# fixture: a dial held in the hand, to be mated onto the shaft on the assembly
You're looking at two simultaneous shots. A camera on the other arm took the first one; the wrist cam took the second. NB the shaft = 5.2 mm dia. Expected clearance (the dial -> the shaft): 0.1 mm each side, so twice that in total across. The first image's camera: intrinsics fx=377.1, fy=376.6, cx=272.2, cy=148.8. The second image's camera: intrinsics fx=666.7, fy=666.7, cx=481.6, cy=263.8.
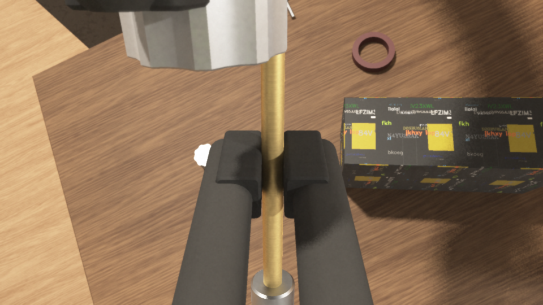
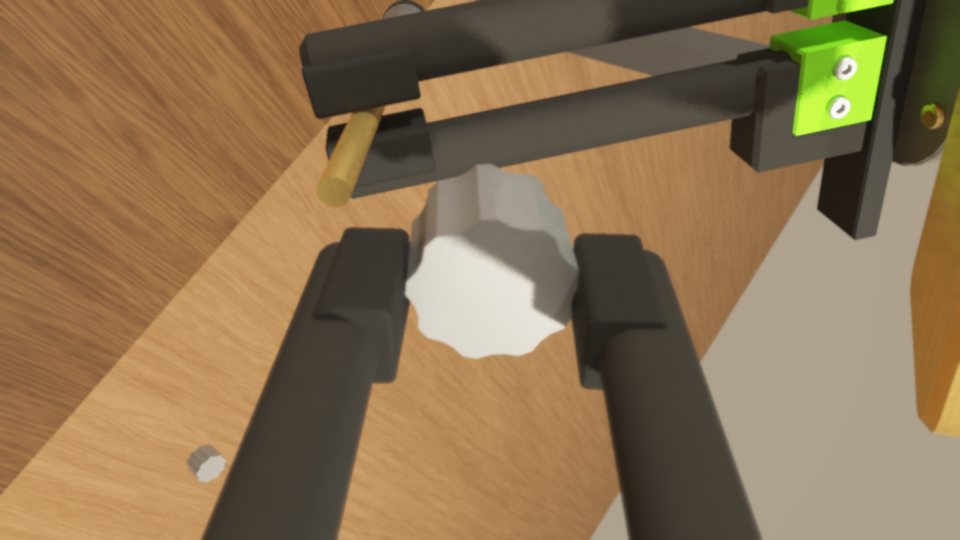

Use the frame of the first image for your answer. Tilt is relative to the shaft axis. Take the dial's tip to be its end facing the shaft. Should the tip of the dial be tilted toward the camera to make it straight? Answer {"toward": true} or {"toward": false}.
{"toward": true}

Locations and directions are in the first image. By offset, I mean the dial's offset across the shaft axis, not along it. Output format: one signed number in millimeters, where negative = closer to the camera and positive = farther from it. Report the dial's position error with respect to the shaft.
-21.5

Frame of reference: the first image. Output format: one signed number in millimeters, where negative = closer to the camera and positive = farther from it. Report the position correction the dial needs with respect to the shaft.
21.5

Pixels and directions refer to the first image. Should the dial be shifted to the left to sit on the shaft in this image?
No

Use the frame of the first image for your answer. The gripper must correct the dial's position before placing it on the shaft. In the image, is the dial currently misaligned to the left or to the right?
To the left
